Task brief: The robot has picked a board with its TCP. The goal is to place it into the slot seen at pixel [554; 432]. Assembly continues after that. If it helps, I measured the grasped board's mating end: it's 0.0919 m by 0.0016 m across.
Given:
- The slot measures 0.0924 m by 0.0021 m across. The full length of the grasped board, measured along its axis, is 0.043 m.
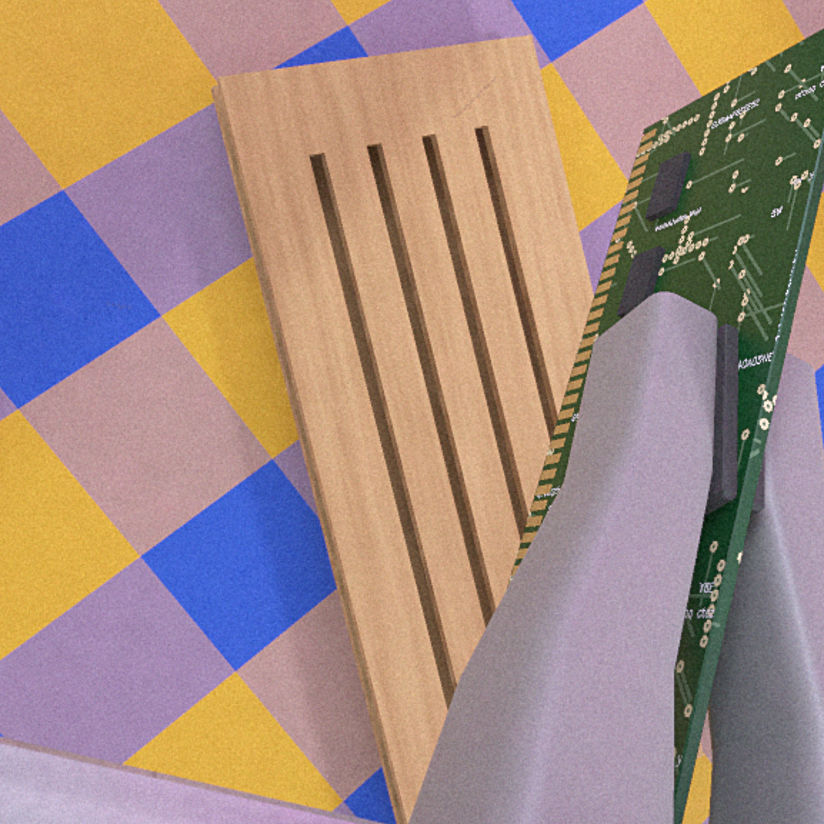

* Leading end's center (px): (558, 433)
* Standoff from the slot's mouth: 24 mm
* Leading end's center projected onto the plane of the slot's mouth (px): (495, 426)
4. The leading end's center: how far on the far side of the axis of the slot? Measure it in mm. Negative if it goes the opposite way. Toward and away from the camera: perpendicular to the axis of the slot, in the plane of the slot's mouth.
-9
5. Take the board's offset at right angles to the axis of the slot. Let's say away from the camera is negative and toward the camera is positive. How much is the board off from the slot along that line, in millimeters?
+9 mm
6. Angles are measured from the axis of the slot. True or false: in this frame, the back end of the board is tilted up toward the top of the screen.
True
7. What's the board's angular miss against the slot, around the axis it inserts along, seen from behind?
37 degrees clockwise
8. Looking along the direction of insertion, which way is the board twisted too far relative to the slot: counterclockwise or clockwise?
clockwise
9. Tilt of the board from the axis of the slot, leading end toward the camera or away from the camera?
Toward
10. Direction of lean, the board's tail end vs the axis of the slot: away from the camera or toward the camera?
Away
